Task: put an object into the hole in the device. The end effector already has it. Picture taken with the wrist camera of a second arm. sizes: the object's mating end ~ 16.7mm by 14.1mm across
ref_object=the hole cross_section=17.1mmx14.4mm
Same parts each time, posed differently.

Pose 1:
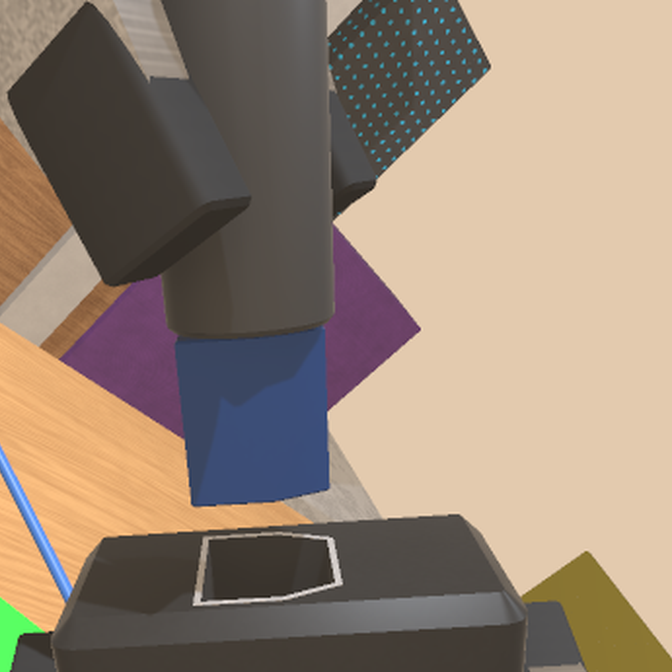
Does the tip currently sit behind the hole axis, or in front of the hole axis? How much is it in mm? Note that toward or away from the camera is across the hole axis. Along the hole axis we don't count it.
0 mm
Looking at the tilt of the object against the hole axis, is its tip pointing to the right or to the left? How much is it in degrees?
0°
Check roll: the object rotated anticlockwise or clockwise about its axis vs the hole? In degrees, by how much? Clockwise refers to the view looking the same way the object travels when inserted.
0°
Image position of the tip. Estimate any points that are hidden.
(261, 476)
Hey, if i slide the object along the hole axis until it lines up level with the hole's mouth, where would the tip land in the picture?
(267, 564)
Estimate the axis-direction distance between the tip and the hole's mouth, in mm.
11 mm

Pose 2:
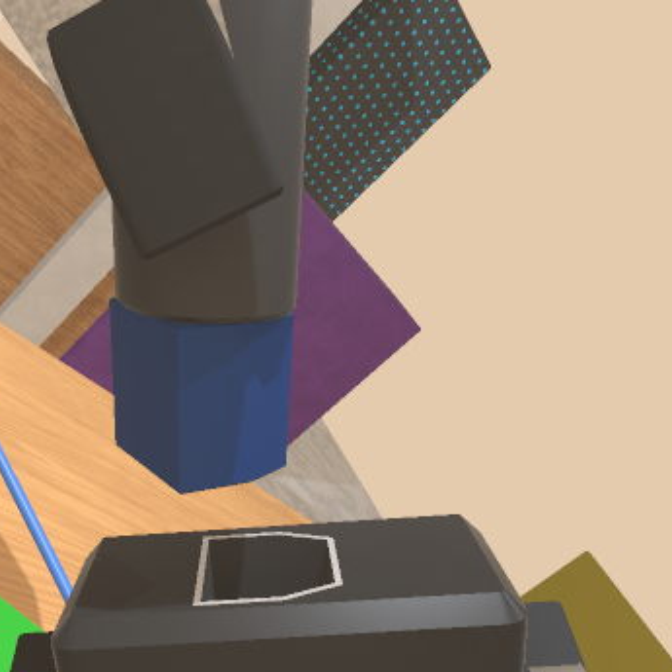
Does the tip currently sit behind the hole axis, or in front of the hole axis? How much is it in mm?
behind, 2 mm
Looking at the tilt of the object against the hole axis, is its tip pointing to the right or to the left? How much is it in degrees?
left, 6°
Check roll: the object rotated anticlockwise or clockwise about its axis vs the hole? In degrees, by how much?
anticlockwise, 30°
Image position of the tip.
(203, 460)
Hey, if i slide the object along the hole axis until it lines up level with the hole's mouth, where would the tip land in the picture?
(214, 561)
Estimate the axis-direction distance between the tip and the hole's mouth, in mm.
12 mm

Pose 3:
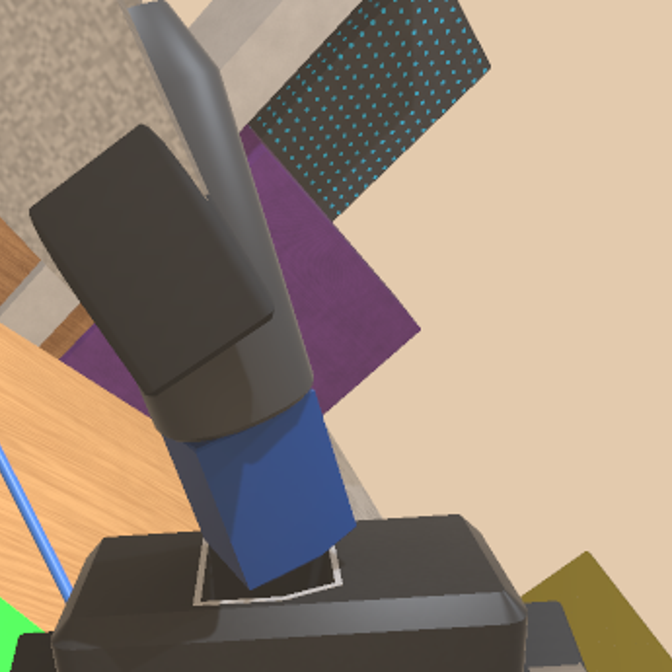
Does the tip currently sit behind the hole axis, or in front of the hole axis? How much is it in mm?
behind, 1 mm
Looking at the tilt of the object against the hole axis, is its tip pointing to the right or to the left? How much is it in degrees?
right, 15°
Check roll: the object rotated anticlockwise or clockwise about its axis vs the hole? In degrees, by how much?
anticlockwise, 20°
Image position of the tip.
(281, 538)
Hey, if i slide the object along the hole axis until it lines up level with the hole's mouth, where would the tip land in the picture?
(282, 560)
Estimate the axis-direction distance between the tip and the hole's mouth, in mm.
3 mm
